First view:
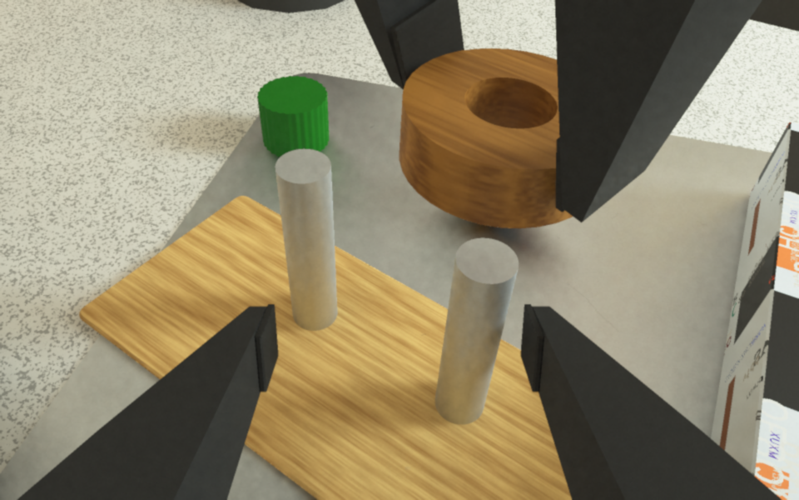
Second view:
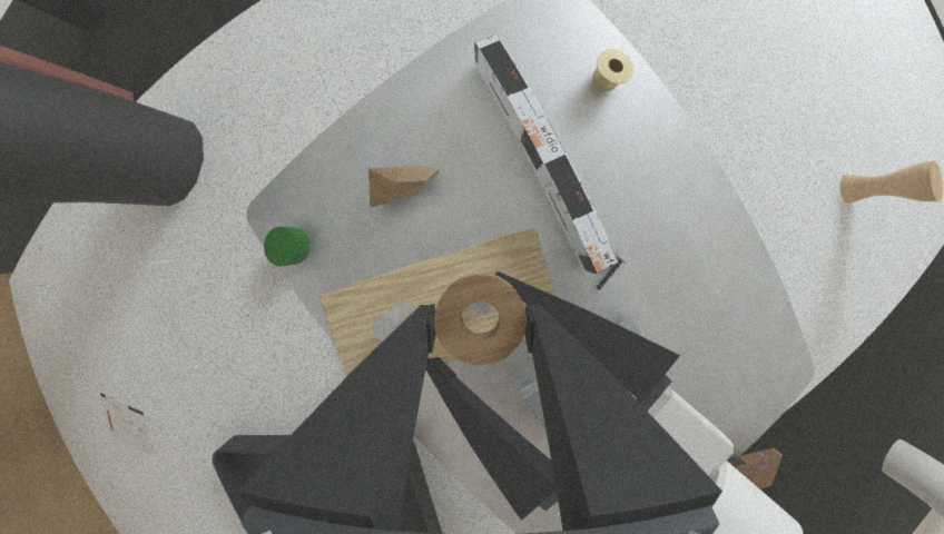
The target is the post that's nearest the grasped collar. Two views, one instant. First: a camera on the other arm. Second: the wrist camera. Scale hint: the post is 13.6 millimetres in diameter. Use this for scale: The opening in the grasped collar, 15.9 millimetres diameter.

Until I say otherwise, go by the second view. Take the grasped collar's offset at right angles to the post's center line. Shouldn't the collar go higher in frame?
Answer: Yes

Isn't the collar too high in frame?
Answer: No

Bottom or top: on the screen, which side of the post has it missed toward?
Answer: bottom
